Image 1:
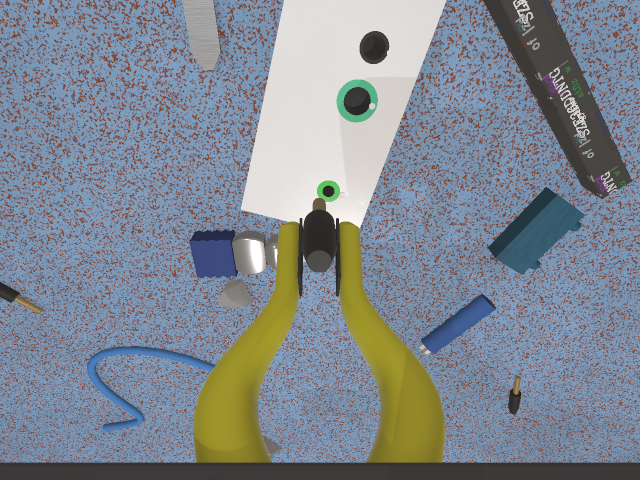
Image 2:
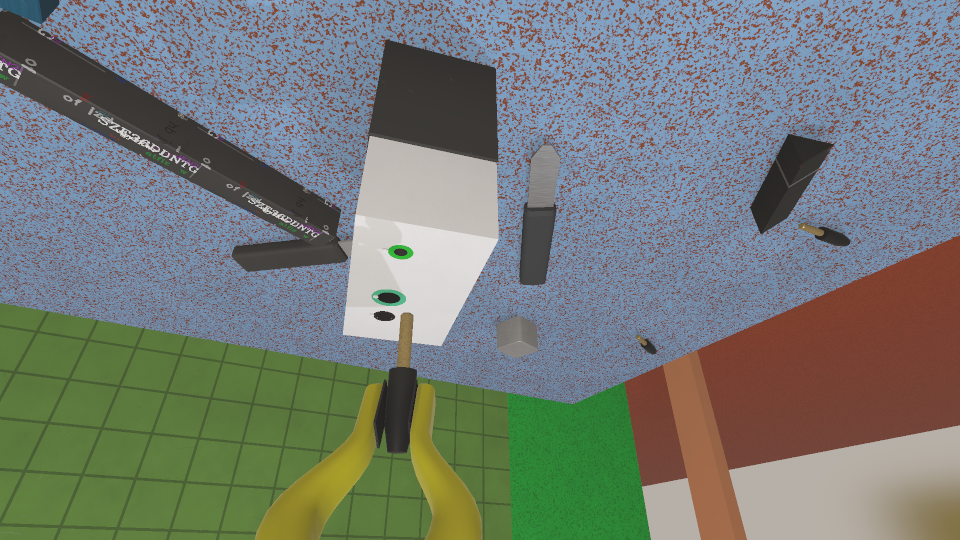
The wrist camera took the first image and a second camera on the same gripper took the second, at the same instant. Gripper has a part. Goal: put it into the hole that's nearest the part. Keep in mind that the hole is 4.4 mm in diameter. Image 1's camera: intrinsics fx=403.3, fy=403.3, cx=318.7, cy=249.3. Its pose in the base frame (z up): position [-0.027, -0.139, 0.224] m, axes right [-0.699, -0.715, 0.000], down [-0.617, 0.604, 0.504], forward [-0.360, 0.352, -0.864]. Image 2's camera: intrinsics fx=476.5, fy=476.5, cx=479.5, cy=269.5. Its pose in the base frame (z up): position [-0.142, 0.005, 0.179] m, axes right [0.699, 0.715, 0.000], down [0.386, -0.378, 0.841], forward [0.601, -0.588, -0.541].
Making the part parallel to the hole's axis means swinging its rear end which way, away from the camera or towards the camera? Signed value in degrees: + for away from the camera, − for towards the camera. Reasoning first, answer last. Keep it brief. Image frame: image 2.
If it were straight, the part would be seen about 63° from end-on
It's seen about 69° from end-on
Its rear end leans 69 - 63 = 6° away from the camera, so its tip points towards the camera
Final answer: -6

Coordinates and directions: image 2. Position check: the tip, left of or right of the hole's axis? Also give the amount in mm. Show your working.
Tip at x=407, y=313, hole at x=400, y=252
Gap along the axis ≈ 20.5 mm
Pushed straight in, it lands at x=412, y=259
Its miss has a component of 12.3 px right
Scale that way ≈ 3.04 px/mm
Offset = 12.3 / 3.04 = 4.0 mm
Final answer: Right, 4.0 mm

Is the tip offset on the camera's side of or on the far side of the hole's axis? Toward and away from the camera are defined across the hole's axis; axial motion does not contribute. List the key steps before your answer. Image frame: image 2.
Image 2: tip at x=407, y=313, hole at x=400, y=252
Image 1: tip at x=319, y=203, hole at x=328, y=191
Let g be the gap along the axis, d the offset away from image 2's camera, and s the offset to the right in image 2
s ≈ 4.0 mm
In image 2 it looks 18.9 mm out along the axis: 0.83 g + 0.56 d - 0.01 s = 18.9
In image 1 it looks 3.5 mm out along the axis: 0.38 g - 0.9 d - 0.22 s = 3.5
Solving: g = 20.3 mm, d = 3.7 mm
Final answer: Far side
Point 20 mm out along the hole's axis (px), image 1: x=329, y=215
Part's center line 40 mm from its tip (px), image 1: x=319, y=260
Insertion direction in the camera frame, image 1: [0.00, -0.50, 0.86]
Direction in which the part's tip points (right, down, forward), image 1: [0.00, -0.41, 0.91]
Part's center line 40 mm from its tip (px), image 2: x=397, y=449
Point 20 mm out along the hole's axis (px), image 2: x=394, y=305
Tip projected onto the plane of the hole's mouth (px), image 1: x=319, y=179

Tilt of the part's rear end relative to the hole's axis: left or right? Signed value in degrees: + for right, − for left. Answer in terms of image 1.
0
